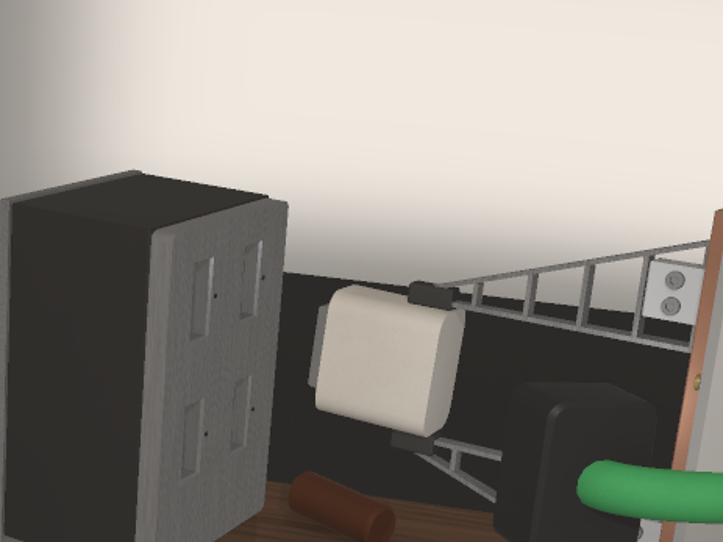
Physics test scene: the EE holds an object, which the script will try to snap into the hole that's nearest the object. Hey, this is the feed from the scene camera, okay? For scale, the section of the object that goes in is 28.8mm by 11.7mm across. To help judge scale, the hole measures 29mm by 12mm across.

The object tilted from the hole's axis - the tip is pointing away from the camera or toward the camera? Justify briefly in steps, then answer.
If it were straight, the object would be seen about 66° from end-on
It's seen about 69° from end-on
Its back end leans 69 - 66 = 3° away from the camera, so its tip points toward the camera
Answer: Toward
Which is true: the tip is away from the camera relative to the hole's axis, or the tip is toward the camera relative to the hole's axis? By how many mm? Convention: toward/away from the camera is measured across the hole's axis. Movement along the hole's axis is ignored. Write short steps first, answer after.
Tip at [319, 342], hole at [201, 300]
Gap along the axis ≈ 50.3 mm
Pushed straight in, it lands at [195, 315]
Its miss has a component of 2.6 px toward the camera
Scale that way ≈ 1.31 px/mm
Offset = 2.6 / 1.31 = 2.0 mm
Answer: Toward, 2.0 mm
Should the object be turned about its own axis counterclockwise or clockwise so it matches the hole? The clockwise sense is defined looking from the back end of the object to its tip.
Counterclockwise
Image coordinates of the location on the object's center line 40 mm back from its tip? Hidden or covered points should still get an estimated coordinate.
[428, 368]
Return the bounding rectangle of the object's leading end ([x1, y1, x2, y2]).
[307, 302, 331, 383]
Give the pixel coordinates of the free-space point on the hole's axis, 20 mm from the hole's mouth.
[249, 311]
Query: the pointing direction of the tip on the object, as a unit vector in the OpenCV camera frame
[-0.88, -0.23, 0.42]
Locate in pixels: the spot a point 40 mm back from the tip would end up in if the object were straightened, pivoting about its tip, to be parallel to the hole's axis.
[426, 366]
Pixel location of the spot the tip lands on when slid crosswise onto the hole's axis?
[325, 327]
